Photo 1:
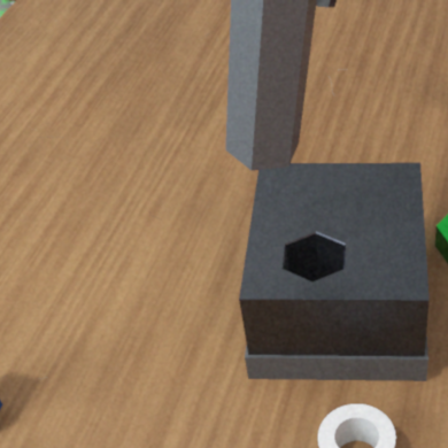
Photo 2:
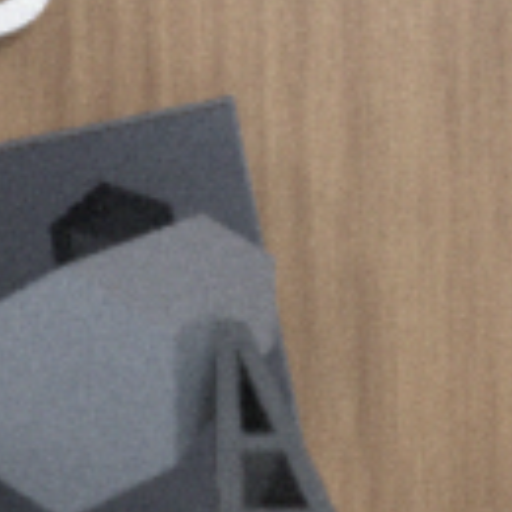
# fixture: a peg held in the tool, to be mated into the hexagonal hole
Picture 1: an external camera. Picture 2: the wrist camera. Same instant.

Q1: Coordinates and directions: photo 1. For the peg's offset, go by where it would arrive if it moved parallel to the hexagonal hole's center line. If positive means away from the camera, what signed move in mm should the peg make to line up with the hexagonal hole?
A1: -6.9 mm
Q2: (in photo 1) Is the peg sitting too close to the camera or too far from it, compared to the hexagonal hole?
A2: Too far
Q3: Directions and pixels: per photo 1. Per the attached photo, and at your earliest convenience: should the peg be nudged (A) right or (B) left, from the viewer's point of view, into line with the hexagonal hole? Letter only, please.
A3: A
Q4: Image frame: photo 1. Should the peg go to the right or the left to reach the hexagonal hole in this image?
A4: The right
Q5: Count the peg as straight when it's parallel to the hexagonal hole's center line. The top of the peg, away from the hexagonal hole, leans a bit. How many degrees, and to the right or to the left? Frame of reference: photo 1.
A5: 9° to the right
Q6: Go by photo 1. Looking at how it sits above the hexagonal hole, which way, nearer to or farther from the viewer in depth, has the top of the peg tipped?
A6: Toward the viewer
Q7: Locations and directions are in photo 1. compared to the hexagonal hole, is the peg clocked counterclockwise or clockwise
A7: clockwise
